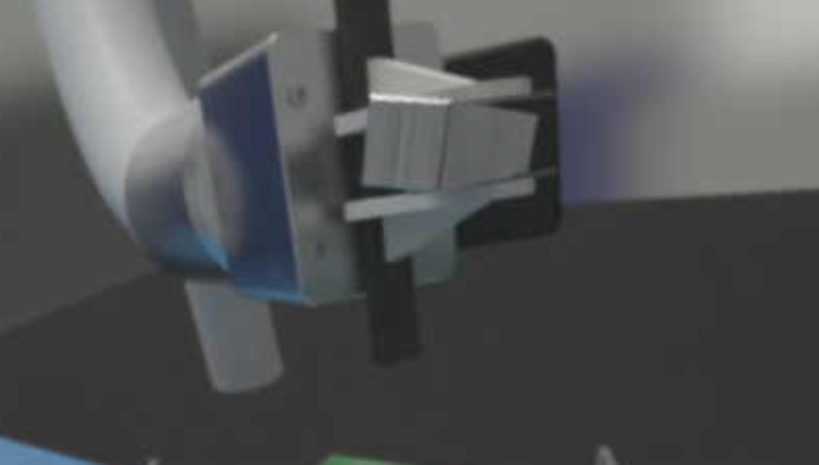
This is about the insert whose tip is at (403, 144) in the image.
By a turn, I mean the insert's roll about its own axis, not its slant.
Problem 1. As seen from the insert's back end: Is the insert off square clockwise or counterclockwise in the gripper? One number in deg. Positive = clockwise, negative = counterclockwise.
-13.2
